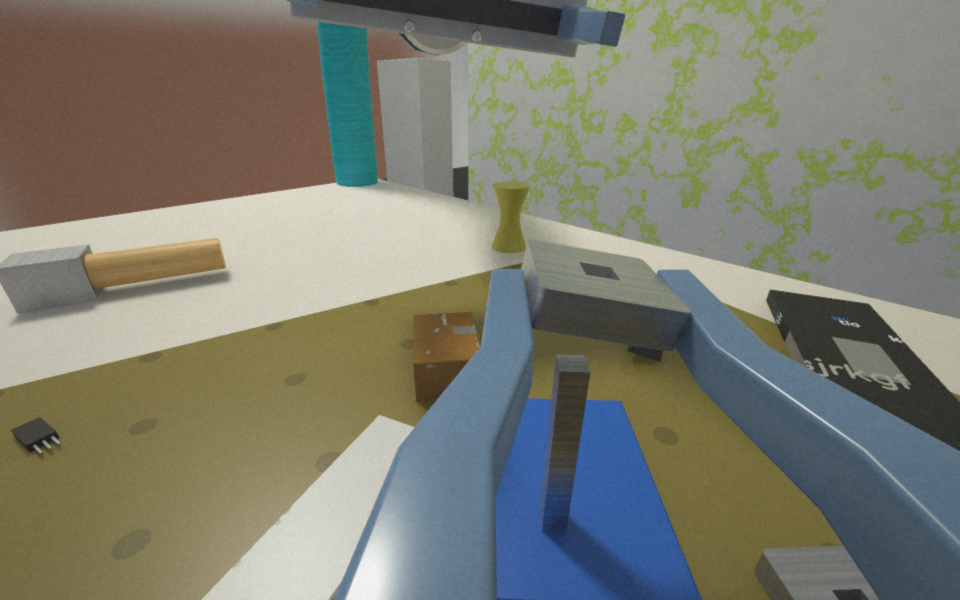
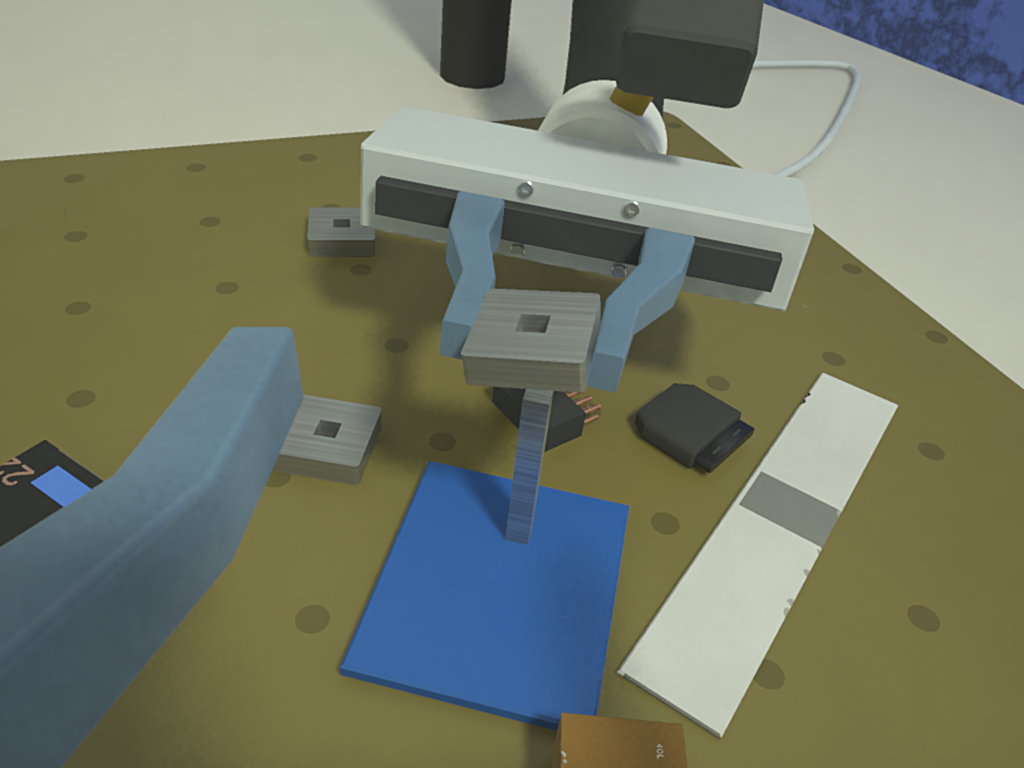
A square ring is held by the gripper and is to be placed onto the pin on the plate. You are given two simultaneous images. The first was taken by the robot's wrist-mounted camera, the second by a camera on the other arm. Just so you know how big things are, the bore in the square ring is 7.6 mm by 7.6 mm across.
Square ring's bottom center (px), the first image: [587, 307]
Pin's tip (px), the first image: [572, 363]
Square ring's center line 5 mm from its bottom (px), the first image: [593, 287]
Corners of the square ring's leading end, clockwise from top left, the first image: [519, 271], [630, 290], [676, 353], [529, 329]
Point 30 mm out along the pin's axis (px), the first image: [587, 243]
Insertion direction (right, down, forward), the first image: [-0.01, 0.90, 0.44]
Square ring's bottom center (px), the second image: [535, 352]
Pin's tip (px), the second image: [538, 393]
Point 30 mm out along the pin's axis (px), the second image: [551, 299]
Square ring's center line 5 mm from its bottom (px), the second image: [534, 336]
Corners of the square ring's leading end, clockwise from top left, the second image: [491, 316], [601, 322], [585, 393], [464, 385]
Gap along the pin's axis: 14.4 mm
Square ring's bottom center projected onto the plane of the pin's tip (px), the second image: [529, 395]
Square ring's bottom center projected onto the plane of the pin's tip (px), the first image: [580, 359]

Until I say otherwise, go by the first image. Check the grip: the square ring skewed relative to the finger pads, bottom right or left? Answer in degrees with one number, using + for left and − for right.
10.4

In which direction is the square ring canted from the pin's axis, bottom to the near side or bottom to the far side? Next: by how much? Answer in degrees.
Near side, 2.9°

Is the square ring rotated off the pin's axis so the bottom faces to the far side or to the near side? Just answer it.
Near side

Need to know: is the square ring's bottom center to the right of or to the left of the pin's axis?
Right

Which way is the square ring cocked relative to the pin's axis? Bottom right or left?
Left

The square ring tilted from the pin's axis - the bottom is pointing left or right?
Left

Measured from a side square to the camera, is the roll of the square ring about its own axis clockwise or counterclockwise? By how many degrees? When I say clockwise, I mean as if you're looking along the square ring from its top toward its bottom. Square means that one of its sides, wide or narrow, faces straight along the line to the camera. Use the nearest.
Counterclockwise, 19.2°

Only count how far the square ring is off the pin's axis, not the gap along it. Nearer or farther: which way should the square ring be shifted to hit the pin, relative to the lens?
Nearer

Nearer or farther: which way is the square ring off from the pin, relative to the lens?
Farther

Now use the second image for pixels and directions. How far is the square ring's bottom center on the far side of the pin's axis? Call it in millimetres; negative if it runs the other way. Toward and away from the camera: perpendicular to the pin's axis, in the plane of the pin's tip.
-1.3

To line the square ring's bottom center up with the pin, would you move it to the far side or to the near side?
Far side
